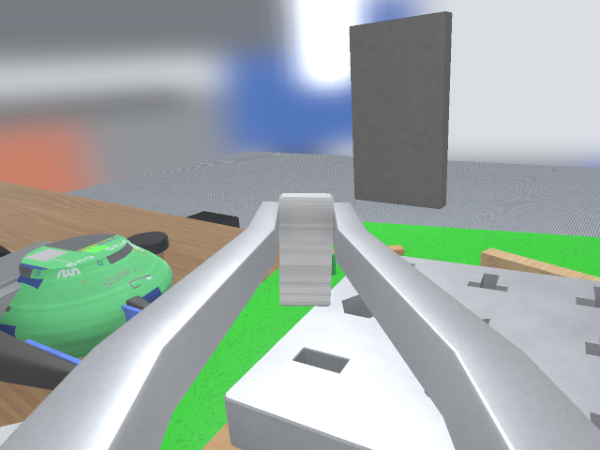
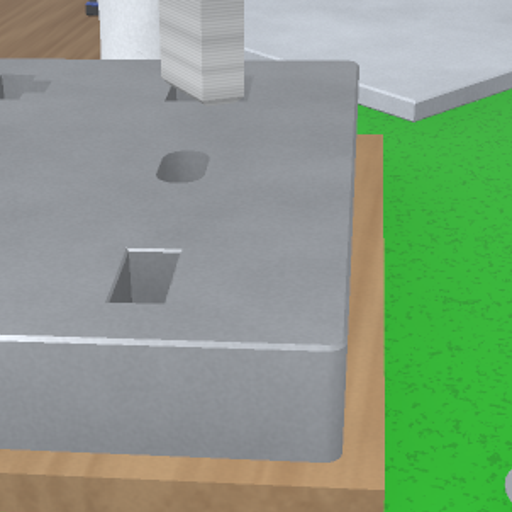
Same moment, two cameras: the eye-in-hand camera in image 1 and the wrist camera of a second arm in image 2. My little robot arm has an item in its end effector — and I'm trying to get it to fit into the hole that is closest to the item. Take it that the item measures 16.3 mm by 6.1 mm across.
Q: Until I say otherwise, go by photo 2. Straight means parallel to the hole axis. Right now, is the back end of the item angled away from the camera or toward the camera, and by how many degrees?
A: Away from the camera, 5 degrees
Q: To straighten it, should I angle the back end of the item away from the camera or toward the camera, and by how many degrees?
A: Toward the camera, 5 degrees
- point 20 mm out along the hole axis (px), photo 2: (138, 149)
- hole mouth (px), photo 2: (145, 274)
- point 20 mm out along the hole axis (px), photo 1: (317, 310)
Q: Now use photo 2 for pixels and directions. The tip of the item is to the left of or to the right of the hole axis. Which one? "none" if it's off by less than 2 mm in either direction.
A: right
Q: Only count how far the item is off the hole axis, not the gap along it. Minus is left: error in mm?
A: 9.5 mm
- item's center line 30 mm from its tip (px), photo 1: (306, 216)
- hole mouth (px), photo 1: (320, 359)
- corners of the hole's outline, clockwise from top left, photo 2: (128, 249), (180, 250), (163, 302), (108, 301)
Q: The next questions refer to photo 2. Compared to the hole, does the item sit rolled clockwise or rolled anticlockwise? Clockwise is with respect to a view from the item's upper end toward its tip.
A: anticlockwise
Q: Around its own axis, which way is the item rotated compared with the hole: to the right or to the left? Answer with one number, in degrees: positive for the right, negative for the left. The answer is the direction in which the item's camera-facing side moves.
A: 29
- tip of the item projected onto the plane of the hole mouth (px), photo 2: (206, 274)
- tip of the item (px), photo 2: (201, 93)
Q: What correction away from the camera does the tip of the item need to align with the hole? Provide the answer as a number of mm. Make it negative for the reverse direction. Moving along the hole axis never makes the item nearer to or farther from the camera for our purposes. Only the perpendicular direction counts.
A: 0.8
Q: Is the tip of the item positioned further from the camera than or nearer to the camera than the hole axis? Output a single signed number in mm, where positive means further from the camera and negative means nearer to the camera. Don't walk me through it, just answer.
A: -0.8
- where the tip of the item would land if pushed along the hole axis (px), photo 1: (310, 375)
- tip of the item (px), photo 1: (305, 302)
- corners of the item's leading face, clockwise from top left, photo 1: (283, 299), (326, 299), (327, 306), (282, 305)
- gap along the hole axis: 28.0 mm
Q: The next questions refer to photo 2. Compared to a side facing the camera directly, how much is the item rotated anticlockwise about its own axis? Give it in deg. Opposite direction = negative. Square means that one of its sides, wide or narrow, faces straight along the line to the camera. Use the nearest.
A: 22
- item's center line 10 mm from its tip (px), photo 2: (200, 19)
